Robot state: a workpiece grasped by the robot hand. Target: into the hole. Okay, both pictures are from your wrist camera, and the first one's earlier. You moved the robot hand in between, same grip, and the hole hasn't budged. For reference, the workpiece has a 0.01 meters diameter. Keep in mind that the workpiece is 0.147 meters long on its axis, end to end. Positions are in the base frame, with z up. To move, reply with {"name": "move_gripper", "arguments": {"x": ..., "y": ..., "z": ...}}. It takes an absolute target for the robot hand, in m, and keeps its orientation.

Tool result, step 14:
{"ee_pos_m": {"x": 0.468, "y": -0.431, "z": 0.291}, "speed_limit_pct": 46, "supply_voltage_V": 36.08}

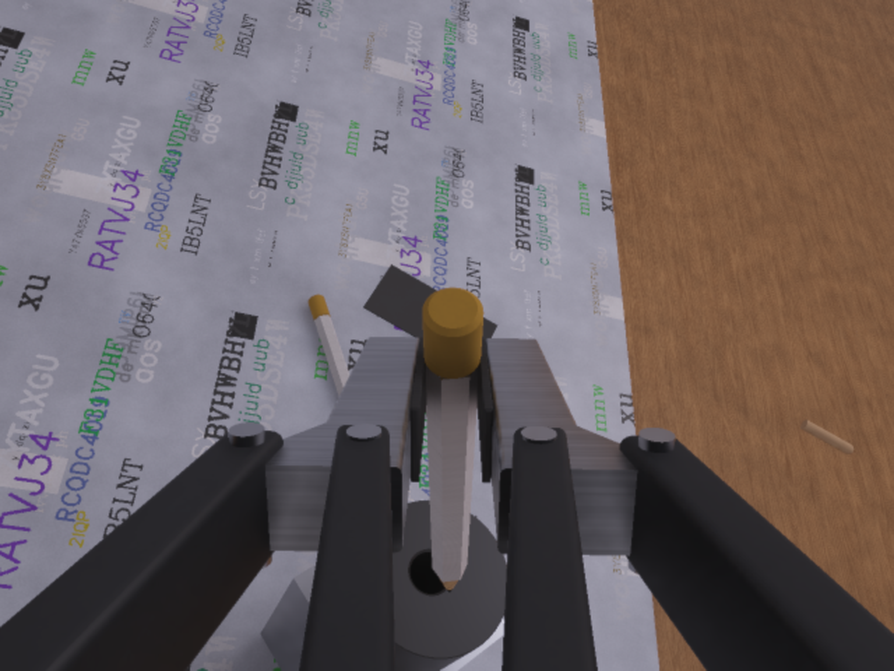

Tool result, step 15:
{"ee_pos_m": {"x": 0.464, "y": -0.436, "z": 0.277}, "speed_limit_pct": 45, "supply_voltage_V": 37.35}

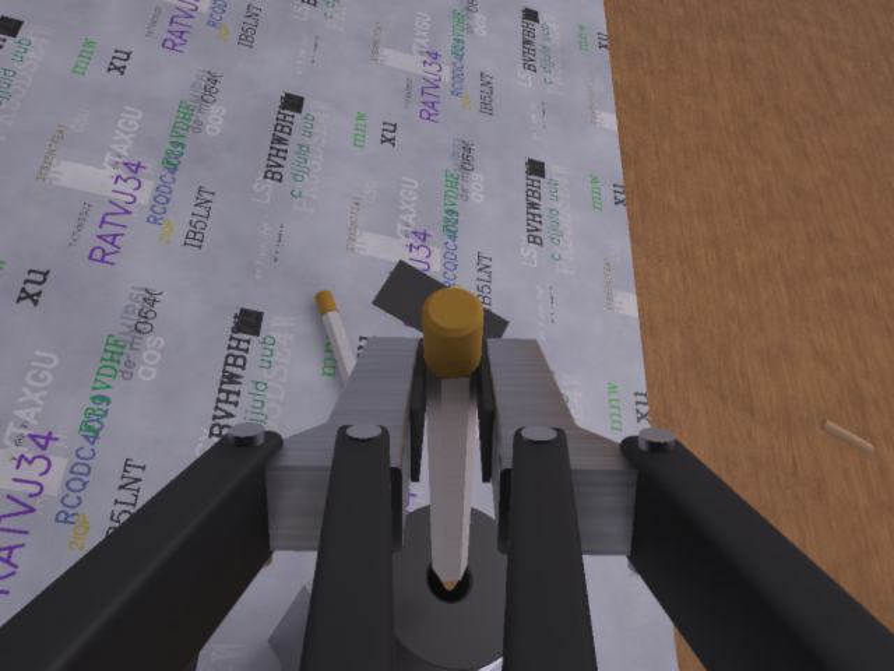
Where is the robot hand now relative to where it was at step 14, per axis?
{"x": -0.004, "y": -0.005, "z": -0.014}
